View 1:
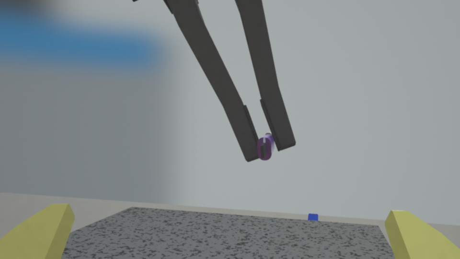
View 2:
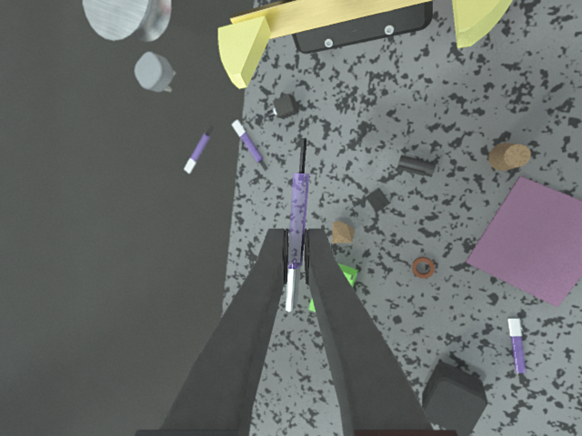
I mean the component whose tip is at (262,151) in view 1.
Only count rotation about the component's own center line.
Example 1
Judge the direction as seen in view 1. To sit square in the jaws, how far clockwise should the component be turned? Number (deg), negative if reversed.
-16
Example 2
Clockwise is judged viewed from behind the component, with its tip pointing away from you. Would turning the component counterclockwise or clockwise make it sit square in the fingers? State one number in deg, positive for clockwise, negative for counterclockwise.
16
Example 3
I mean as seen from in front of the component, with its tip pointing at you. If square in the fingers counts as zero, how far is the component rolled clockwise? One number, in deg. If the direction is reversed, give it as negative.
16
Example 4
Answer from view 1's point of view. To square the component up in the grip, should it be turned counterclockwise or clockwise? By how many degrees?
16° counterclockwise
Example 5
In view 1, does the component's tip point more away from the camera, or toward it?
Toward
